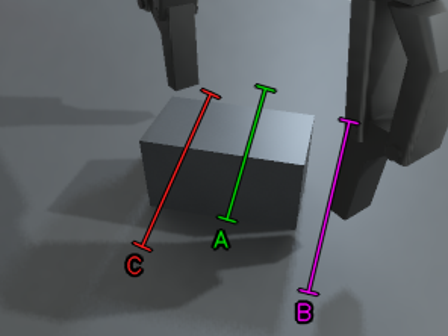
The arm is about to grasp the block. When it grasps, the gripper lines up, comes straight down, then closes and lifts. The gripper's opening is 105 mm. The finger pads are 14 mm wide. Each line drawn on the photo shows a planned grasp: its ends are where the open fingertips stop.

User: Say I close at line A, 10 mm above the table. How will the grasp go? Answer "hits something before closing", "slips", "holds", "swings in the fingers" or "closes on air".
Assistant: holds
